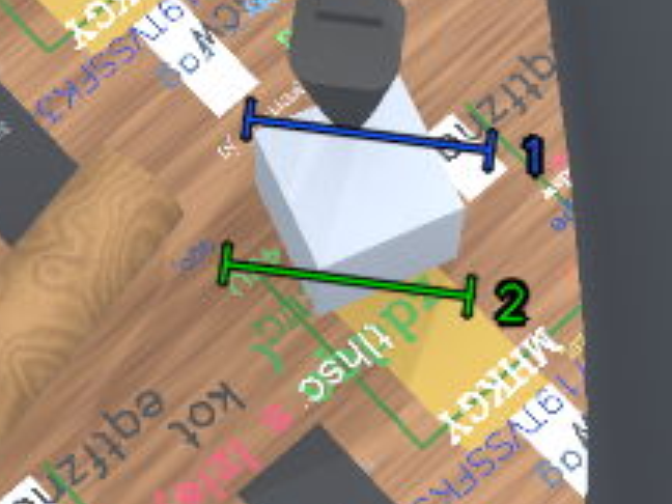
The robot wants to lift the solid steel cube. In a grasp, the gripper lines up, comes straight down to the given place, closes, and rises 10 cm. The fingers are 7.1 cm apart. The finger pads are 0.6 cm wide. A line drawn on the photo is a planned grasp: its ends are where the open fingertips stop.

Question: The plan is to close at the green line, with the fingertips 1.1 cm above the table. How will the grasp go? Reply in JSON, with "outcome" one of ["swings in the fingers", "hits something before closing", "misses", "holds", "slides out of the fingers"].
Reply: {"outcome": "slides out of the fingers"}
